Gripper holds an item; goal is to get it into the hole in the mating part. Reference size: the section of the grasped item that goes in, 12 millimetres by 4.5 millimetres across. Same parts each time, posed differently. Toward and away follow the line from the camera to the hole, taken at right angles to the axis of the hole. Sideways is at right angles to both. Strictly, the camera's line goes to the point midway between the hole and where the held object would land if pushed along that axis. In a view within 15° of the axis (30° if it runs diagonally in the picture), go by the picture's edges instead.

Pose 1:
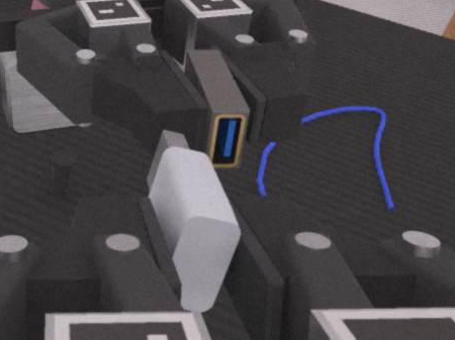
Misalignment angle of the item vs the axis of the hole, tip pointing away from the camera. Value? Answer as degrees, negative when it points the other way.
+9

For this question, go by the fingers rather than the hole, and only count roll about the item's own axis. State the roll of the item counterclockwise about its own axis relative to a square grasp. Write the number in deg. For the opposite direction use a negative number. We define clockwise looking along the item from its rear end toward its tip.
-14

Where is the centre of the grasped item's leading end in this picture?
(165, 157)

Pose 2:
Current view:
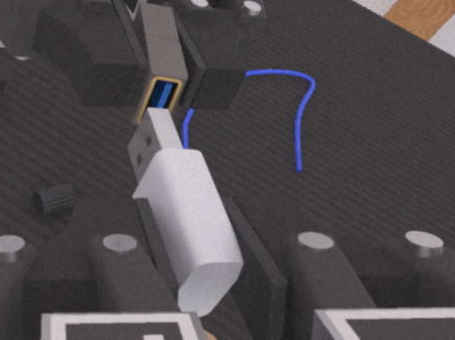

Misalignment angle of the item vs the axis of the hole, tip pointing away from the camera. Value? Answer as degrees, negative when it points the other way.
-7

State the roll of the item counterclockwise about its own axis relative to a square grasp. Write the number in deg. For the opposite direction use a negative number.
-15

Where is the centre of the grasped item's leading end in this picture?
(147, 128)

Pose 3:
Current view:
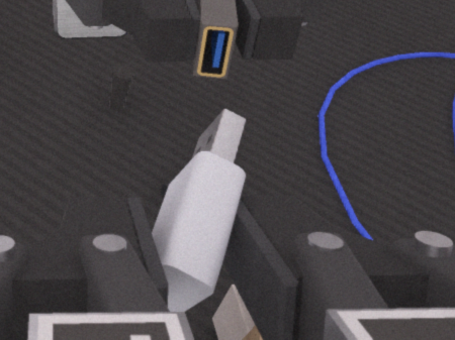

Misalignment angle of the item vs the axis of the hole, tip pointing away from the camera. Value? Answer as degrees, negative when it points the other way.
-8

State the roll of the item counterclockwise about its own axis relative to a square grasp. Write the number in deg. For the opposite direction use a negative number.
-14

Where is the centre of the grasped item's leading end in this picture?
(221, 128)

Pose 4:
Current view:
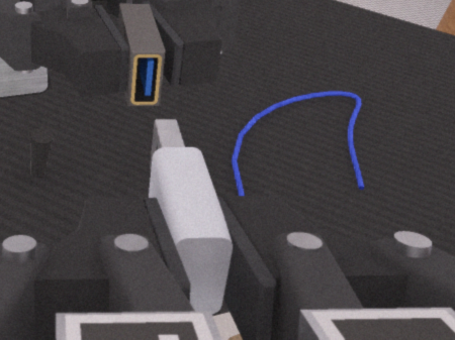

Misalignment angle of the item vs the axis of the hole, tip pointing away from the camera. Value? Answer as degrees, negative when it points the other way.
0

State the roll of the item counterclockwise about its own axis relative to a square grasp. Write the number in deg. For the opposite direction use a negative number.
0

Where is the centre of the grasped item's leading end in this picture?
(162, 143)
